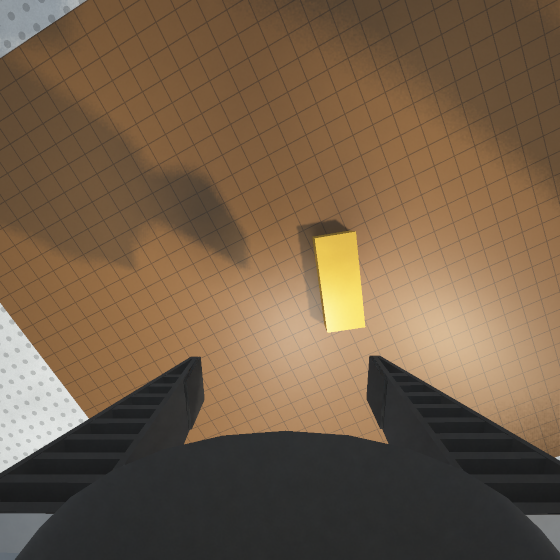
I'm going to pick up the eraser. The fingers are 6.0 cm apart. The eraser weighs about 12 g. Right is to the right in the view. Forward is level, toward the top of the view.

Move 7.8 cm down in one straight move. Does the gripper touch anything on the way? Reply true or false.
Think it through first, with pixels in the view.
Path of the gripper's tip: (284, 377) to (284, 307)
Height above the table: 7.2 cm to -0.6 cm
After 6.0 cm, a finger hits the eraser at (337, 302).
Answer: true

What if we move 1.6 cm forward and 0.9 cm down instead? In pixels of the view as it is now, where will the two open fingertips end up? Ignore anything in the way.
(206, 328) and (363, 327)

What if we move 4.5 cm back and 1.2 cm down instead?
(217, 452) and (351, 452)

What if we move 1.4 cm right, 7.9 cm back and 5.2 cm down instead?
(257, 440) and (353, 440)

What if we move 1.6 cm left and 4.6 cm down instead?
(198, 327) and (310, 326)

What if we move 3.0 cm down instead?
(221, 340) and (347, 339)

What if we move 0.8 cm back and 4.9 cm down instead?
(229, 339) and (338, 338)

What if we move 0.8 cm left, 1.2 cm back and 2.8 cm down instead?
(205, 364) and (329, 363)
